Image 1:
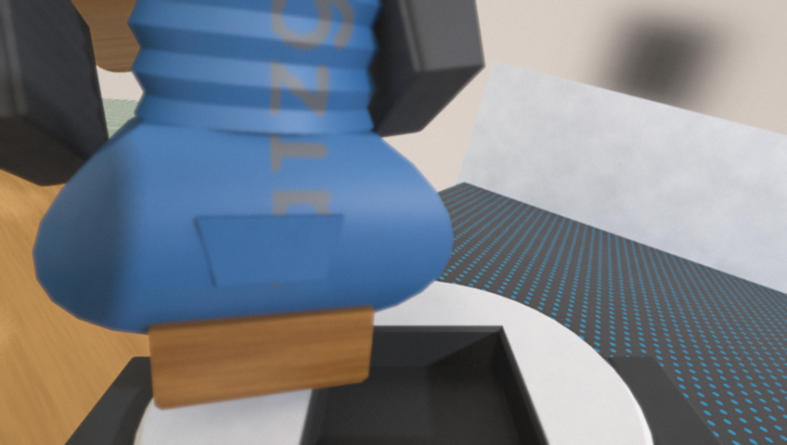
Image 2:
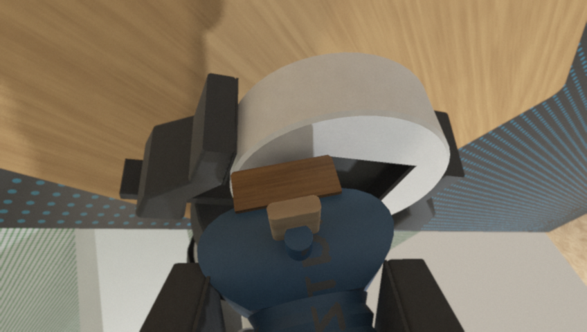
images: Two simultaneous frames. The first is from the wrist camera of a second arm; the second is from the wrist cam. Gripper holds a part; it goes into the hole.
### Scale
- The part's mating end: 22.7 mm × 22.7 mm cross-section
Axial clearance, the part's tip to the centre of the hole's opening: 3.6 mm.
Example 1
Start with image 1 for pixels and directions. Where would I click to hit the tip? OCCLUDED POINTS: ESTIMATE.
(260, 340)
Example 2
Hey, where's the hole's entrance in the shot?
(419, 382)
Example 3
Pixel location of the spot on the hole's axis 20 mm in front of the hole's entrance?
(422, 234)
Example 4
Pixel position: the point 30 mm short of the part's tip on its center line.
(262, 108)
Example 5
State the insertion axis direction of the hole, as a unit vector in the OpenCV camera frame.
[0.00, 0.94, 0.34]
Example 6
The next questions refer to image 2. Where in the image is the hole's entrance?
(349, 187)
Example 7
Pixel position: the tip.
(283, 186)
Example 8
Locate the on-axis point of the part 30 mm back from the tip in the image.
(309, 312)
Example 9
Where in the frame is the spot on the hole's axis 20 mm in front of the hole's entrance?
(364, 256)
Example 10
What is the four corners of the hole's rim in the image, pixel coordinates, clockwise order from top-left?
(324, 157), (413, 166), (368, 211), (293, 206)
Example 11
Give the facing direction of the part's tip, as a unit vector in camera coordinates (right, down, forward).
[-0.19, -0.83, 0.53]
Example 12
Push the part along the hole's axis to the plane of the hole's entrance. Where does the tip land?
(282, 174)
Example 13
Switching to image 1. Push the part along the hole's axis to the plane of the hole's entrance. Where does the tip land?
(262, 363)
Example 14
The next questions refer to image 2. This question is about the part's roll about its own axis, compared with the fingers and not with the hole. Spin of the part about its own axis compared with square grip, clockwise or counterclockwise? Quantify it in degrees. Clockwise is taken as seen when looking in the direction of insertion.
Counterclockwise, 1°
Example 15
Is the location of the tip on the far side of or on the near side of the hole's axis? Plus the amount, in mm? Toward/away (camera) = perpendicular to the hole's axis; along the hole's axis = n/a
Near side, 12.3 mm
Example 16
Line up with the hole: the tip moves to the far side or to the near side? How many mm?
Far side, 12.3 mm
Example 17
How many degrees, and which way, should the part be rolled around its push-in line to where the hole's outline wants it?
19° clockwise.
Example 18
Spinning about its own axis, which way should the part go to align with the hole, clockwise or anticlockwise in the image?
It should go clockwise.
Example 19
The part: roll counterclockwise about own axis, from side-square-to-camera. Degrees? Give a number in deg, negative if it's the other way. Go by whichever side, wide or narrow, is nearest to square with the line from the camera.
-3
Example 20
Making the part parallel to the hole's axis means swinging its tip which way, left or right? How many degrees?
Right, 5°
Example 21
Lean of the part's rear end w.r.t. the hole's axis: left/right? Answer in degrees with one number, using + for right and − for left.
5
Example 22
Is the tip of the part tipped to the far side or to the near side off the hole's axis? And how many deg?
Near side, 2°
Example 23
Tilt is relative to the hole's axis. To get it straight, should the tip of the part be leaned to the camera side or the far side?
Lean it 2° to the far side.
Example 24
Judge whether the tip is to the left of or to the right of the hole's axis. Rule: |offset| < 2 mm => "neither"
Left
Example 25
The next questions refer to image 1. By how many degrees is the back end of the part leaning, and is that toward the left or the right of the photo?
6°, toward the right.
